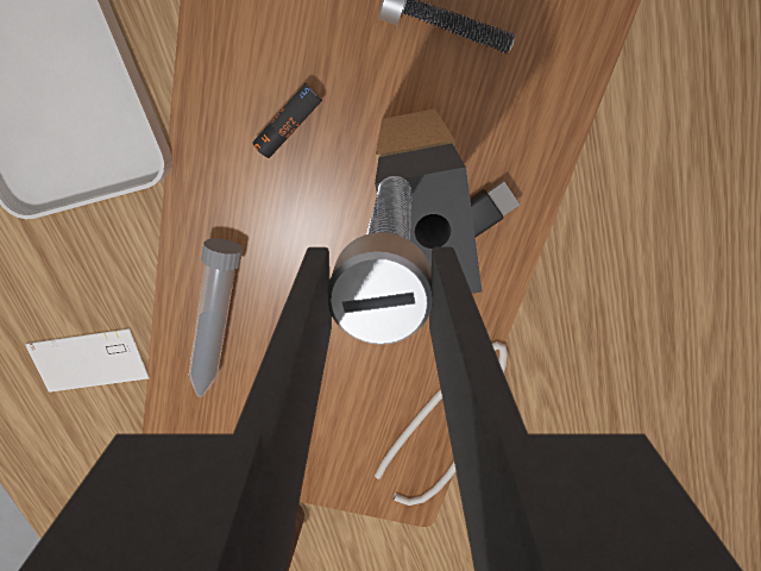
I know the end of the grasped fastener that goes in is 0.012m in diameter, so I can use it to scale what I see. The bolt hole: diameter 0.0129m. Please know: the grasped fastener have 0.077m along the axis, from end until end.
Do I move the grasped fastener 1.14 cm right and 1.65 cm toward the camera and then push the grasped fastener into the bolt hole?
Not yet. That move goes the wrong way. Tilt the grasped fastener's tail end 3° right and 3° toward the camera, pivoting on its leading end. Shift the grasped fastener 1.14 cm right and 1.65 cm away from the camera. Then slide it straight in.

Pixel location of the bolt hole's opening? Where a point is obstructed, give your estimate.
(432, 231)

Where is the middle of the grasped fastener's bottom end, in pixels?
(395, 192)

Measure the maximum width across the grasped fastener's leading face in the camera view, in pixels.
34 px

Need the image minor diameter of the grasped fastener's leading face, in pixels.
32 px

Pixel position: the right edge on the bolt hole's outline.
(451, 229)

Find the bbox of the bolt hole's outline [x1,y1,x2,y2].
[414, 213, 451, 248]

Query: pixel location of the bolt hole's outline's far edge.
(434, 248)

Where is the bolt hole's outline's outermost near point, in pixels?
(431, 214)

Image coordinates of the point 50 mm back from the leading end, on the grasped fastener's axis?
(386, 251)

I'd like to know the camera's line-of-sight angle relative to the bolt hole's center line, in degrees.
19°

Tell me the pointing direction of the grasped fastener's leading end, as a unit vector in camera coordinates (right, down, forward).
[0.07, -0.46, 0.89]

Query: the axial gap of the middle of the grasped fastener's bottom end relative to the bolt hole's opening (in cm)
0.29 cm

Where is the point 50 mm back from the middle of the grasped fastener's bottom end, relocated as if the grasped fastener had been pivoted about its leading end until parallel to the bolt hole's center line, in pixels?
(395, 240)

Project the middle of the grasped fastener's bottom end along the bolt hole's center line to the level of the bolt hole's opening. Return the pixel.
(395, 190)

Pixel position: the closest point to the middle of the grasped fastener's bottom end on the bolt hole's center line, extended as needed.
(433, 234)
